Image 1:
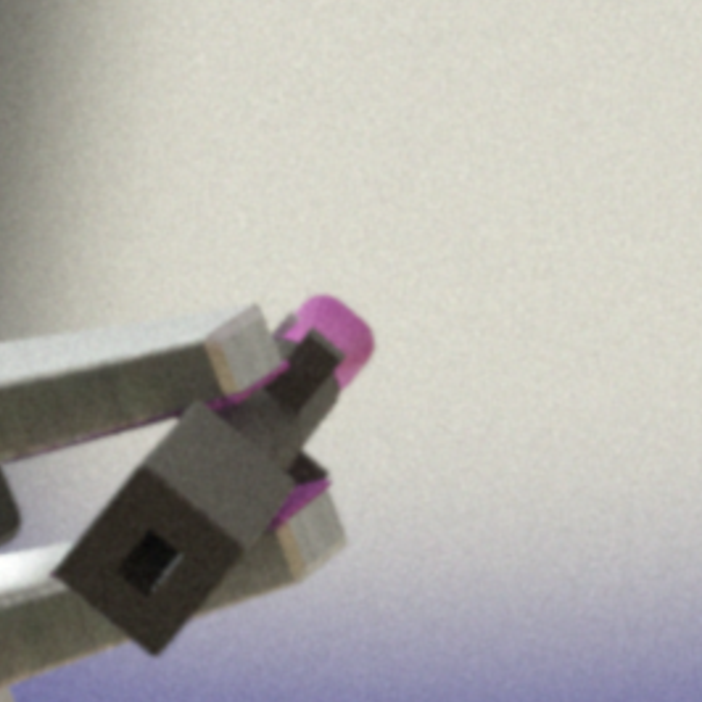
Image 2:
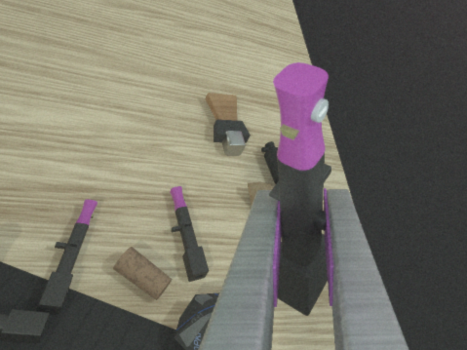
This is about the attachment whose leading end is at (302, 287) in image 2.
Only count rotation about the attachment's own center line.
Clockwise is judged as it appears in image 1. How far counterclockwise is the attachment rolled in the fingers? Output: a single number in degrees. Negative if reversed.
31
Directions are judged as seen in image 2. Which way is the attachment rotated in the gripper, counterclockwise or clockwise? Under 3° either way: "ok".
clockwise
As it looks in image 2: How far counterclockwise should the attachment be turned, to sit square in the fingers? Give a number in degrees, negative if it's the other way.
31
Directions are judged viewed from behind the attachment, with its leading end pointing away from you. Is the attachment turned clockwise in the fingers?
yes
